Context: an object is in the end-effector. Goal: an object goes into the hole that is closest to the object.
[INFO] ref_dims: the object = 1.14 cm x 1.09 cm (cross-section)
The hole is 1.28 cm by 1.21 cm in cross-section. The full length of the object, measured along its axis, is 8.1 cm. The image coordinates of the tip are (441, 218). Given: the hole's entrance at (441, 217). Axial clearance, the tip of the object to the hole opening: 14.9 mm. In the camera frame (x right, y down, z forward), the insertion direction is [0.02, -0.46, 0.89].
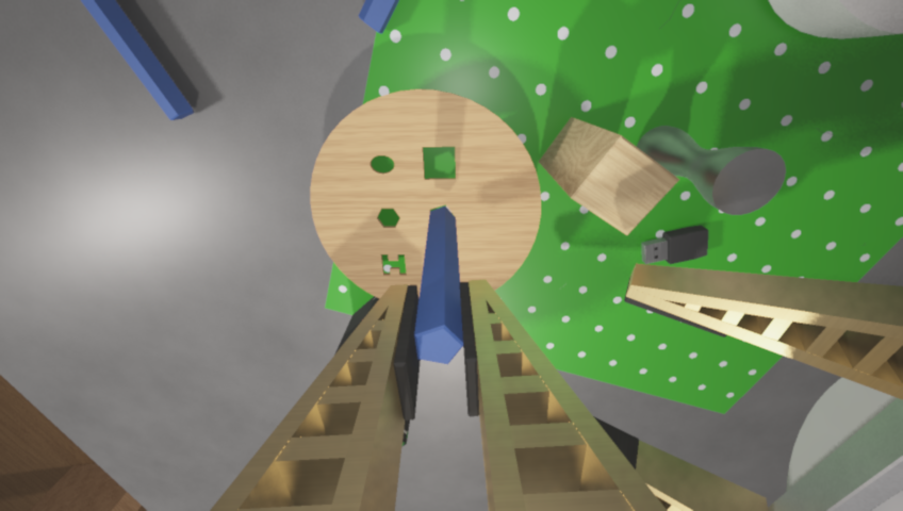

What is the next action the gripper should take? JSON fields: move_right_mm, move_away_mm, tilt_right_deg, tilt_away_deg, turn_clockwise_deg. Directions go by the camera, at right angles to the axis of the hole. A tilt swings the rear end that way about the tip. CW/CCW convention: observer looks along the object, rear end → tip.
{"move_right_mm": -0.2, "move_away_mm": 5.4, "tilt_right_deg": -2, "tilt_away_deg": 1, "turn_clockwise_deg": 2}
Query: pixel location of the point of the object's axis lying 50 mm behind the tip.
(440, 276)
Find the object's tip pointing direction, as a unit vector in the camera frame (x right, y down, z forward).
[-0.01, -0.45, 0.89]
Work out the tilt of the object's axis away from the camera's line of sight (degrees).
21 degrees
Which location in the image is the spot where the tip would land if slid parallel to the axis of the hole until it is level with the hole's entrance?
(443, 206)
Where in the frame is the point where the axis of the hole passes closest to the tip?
(439, 229)
